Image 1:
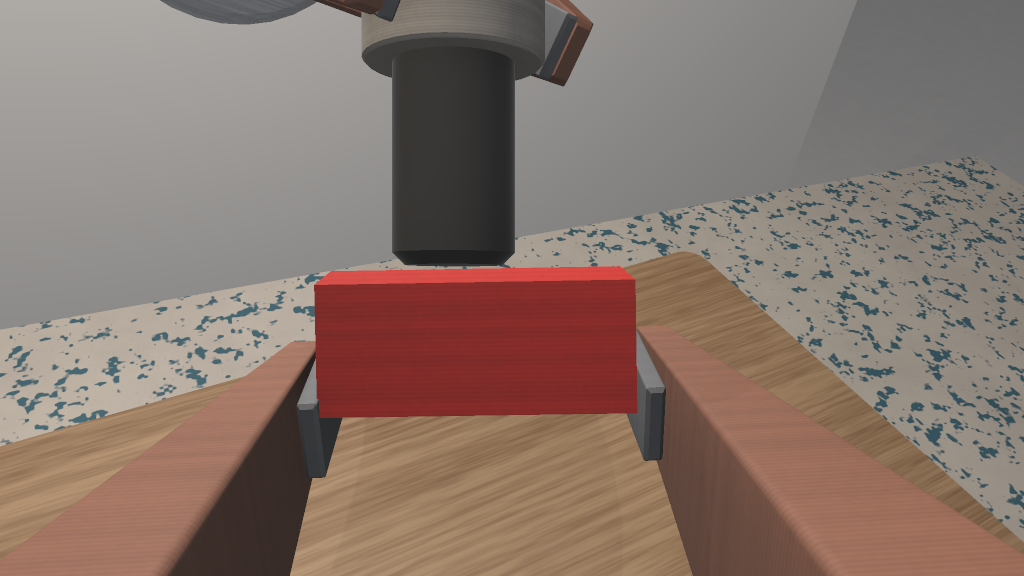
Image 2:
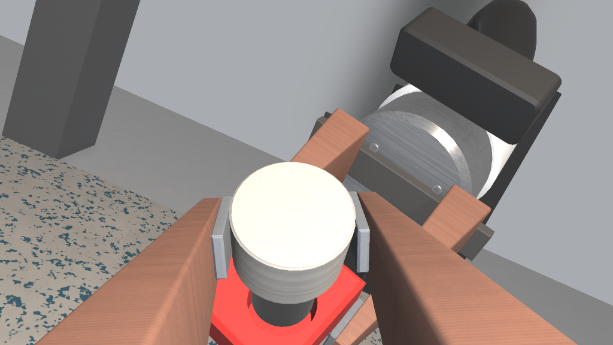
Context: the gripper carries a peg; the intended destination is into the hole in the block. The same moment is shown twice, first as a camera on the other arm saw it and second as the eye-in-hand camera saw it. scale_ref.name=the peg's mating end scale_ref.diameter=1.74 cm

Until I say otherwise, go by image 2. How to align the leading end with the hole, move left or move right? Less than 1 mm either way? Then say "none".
none
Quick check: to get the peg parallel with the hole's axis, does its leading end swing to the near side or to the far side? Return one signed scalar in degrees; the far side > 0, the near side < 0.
-0.3
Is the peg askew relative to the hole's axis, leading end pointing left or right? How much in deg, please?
right, 1.4°
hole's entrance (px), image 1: (451,270)
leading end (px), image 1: (453,265)
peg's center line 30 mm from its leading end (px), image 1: (454,54)
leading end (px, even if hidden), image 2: (282,298)
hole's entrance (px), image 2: (282,300)
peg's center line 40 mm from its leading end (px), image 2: (291,226)
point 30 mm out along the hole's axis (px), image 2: (292,251)
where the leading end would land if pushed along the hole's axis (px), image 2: (282,299)
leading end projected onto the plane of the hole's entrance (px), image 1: (453,270)
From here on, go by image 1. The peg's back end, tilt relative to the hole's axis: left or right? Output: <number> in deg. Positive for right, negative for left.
1.1
